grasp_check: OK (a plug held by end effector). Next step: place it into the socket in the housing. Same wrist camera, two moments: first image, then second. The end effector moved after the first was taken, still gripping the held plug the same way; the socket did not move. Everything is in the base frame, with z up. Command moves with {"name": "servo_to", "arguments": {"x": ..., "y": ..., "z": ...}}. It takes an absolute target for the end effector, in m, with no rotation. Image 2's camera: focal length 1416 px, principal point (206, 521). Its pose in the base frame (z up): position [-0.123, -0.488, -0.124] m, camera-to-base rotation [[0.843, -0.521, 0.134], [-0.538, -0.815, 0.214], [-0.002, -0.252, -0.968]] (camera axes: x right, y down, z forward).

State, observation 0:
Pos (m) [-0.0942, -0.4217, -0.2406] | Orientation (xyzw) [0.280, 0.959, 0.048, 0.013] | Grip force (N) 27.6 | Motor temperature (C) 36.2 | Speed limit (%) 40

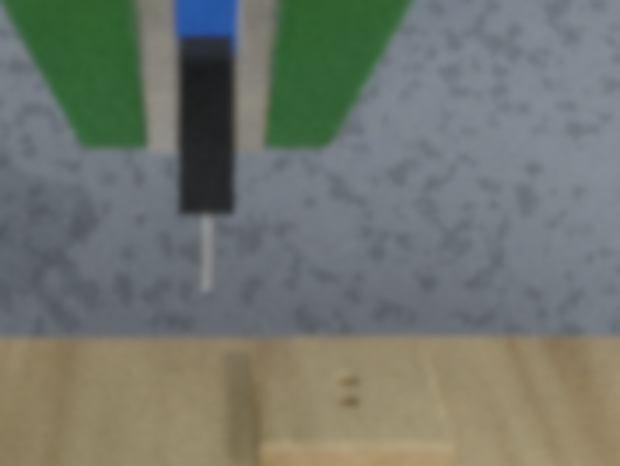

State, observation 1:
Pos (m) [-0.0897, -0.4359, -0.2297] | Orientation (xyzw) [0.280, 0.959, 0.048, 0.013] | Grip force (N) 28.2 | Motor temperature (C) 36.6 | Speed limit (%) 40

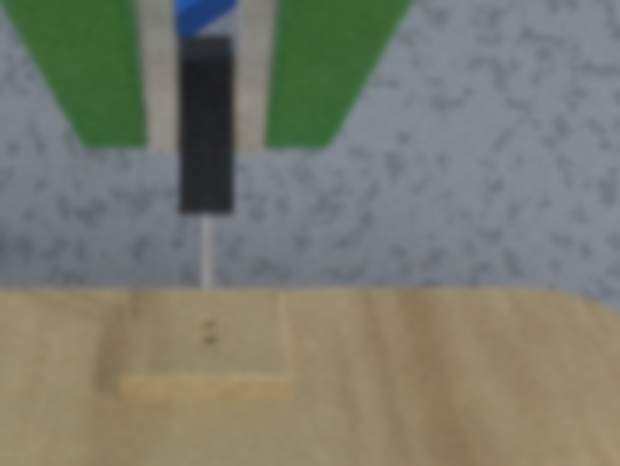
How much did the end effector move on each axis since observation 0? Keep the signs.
[0.0045, -0.0142, 0.0109]

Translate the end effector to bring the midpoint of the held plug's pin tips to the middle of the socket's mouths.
{"name": "servo_to", "arguments": {"x": -0.0916, "y": -0.4386, "z": -0.2331}}
